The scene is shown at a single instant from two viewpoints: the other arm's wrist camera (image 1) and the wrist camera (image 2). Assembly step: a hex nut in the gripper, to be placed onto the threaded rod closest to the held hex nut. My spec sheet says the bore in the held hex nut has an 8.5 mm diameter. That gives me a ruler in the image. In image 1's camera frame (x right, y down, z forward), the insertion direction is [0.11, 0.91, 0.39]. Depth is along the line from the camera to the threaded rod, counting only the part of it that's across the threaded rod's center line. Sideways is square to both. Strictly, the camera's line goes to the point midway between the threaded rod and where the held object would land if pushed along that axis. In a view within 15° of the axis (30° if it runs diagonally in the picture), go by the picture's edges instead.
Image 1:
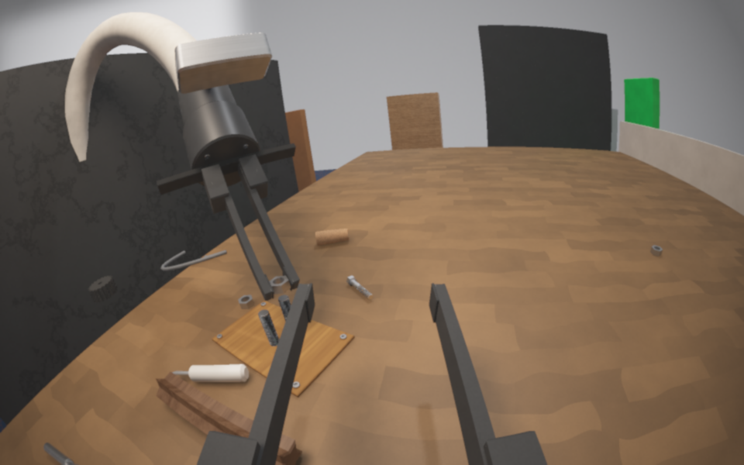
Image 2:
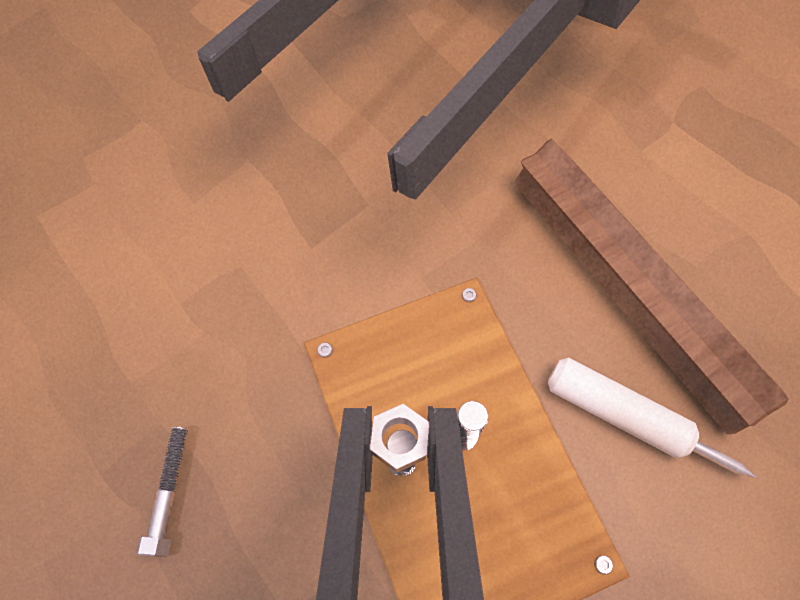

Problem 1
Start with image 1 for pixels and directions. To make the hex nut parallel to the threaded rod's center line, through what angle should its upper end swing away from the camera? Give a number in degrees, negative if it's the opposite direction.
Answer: 0

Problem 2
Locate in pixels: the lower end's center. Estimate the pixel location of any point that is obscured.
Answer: (281, 289)

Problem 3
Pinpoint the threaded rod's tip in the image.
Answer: (283, 297)

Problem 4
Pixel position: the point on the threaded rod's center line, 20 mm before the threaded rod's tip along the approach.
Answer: (275, 273)

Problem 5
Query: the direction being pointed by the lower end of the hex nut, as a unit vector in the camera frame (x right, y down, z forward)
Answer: [0.11, 0.91, 0.39]

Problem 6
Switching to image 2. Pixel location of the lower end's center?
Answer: (399, 441)

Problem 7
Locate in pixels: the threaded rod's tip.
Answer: (402, 444)

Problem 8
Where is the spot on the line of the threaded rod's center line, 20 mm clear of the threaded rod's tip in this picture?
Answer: (402, 427)

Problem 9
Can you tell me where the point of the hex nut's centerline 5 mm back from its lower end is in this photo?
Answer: (399, 437)

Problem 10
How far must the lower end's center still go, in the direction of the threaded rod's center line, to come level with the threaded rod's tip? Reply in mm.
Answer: 7 mm

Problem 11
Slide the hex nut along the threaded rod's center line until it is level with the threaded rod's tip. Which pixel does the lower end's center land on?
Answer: (399, 446)

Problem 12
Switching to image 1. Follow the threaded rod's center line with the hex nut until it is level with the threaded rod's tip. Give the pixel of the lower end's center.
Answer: (283, 297)
